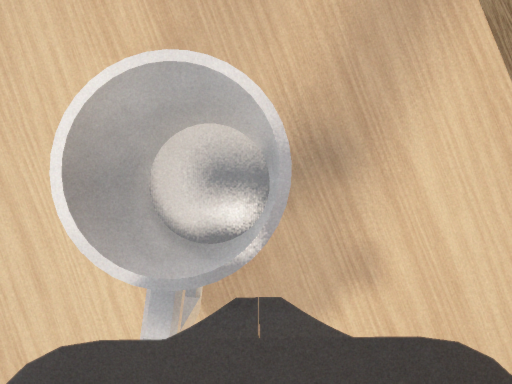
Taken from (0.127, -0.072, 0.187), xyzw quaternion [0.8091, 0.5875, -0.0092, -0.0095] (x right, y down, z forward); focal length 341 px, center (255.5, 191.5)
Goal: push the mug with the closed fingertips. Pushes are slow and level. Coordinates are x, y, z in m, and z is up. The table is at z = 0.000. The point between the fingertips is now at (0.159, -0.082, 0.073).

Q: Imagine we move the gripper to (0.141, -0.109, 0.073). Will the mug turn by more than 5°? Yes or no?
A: Yes

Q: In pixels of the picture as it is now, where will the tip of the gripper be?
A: (165, 273)

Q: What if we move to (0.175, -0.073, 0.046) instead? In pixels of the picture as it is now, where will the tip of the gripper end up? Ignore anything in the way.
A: (290, 312)

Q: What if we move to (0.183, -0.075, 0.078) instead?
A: (302, 373)

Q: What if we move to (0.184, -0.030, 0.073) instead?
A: (431, 325)

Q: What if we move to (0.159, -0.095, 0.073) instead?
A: (222, 315)

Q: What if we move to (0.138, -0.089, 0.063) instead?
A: (221, 245)

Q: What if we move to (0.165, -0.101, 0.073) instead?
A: (210, 336)
